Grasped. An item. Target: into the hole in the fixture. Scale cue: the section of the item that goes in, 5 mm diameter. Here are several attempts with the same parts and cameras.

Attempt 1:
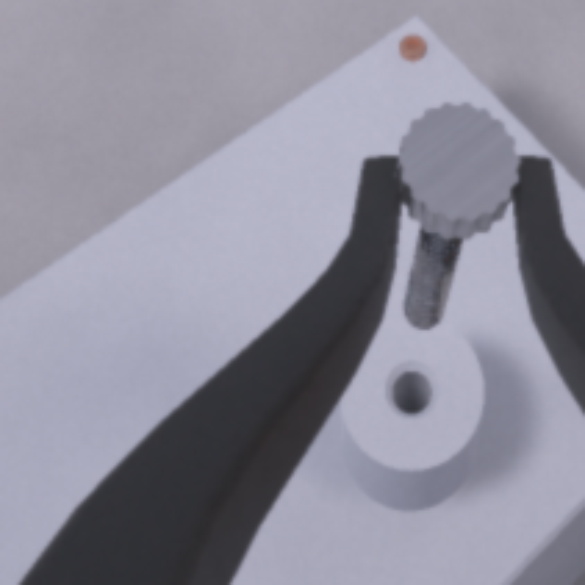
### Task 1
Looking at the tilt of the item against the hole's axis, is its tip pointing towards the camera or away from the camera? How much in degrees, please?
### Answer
away, 4 deg
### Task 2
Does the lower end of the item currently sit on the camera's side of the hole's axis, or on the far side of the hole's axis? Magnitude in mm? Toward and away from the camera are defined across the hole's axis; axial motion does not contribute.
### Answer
camera's side, 1.2 mm
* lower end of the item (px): (423,308)
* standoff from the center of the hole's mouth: 24.9 mm

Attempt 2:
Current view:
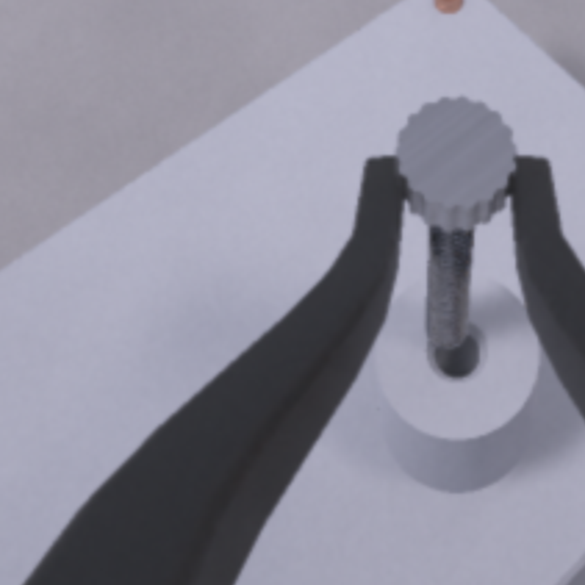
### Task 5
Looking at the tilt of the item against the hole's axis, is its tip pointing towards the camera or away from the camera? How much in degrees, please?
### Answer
away, 2 deg
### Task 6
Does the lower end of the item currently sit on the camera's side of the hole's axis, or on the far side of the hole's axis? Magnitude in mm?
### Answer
far side, 2.3 mm
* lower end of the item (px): (446,328)
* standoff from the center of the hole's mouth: 0.3 mm

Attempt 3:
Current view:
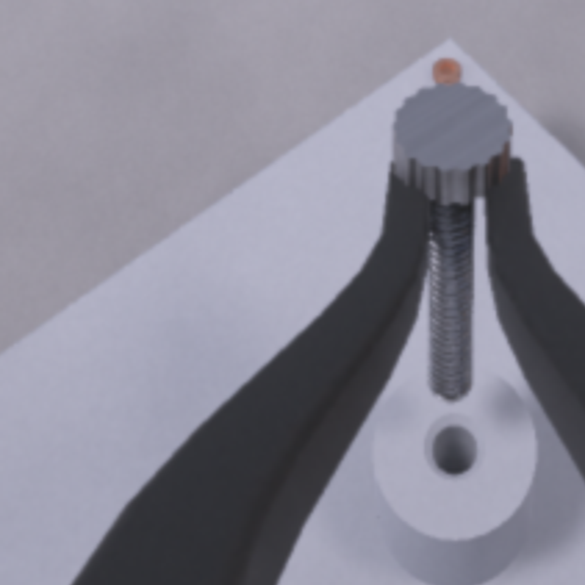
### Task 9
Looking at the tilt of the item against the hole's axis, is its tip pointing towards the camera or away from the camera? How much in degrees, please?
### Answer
towards, 12 deg
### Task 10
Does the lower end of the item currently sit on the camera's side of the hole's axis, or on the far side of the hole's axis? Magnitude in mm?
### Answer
far side, 1.8 mm
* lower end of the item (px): (450,383)
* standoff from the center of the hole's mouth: 10.7 mm

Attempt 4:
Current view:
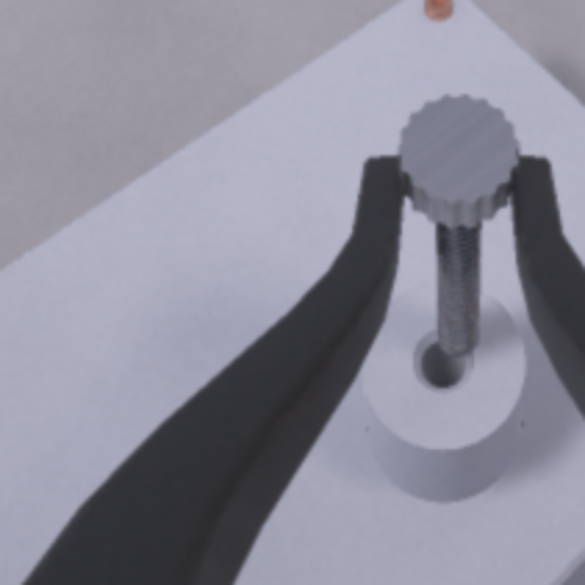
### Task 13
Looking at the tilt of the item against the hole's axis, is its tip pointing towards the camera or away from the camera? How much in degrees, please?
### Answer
0 deg
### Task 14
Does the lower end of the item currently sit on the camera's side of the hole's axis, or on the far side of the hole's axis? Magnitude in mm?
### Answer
far side, 2.0 mm
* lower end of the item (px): (458,336)
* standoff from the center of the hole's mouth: 1.3 mm

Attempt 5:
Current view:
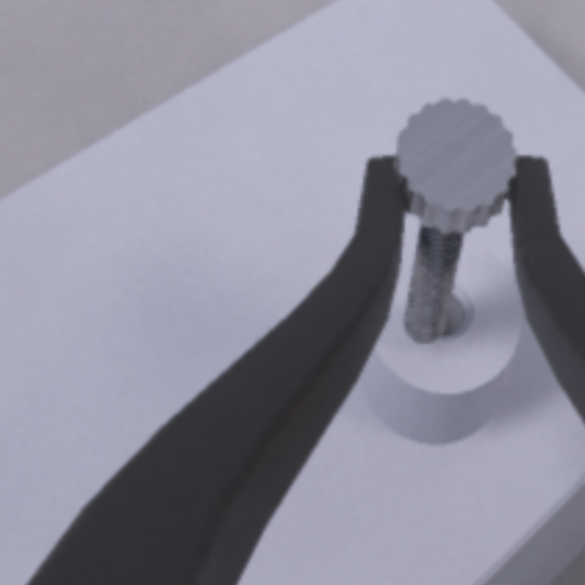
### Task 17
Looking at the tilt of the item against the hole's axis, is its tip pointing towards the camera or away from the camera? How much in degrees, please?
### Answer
away, 2 deg
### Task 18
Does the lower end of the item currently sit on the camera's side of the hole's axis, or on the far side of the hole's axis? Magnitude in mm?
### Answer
camera's side, 3.3 mm
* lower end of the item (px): (424,323)
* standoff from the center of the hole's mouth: 2.5 mm

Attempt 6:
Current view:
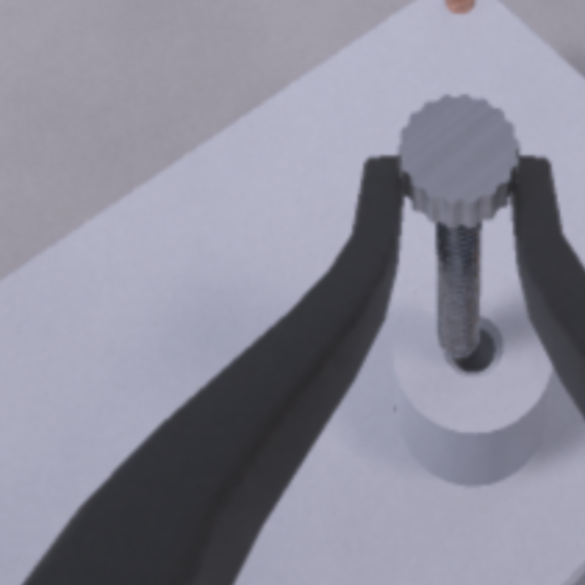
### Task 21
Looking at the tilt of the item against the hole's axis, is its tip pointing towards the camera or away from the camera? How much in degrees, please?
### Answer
0 deg
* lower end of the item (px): (458,336)
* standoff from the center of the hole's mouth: 2.1 mm

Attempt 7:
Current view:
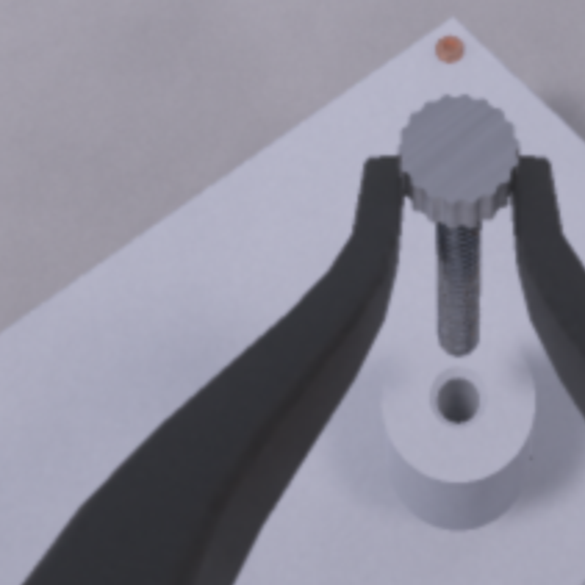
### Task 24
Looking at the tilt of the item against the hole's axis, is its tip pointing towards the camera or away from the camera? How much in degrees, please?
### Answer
0 deg
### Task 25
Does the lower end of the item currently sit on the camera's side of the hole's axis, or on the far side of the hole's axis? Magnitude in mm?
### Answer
0.0 mm
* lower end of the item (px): (458,336)
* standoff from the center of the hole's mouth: 14.7 mm

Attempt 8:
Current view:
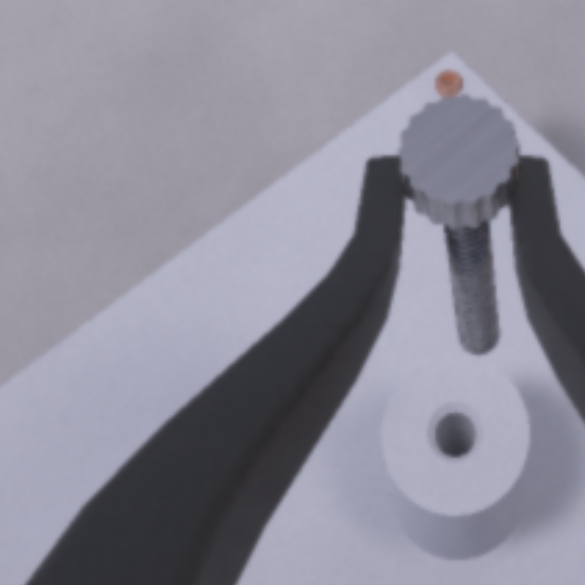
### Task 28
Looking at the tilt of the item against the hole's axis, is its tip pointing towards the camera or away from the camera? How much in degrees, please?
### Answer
0 deg
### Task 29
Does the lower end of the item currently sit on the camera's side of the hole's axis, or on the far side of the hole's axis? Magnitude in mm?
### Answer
camera's side, 0.2 mm
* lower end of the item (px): (479,334)
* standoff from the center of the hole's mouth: 24.4 mm
